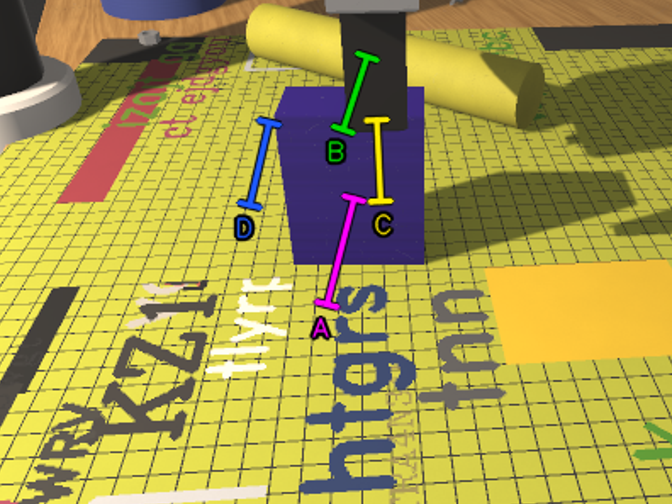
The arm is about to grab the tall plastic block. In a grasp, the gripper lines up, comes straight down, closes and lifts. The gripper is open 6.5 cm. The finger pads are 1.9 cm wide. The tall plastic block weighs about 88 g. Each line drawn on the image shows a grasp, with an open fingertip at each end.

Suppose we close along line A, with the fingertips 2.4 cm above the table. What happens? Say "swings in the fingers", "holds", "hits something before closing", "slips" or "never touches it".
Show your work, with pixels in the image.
Open fingertips: [326, 304] and [354, 198]
Way in: a finger hits the tall plastic block at [323, 100].
Answer: hits something before closing
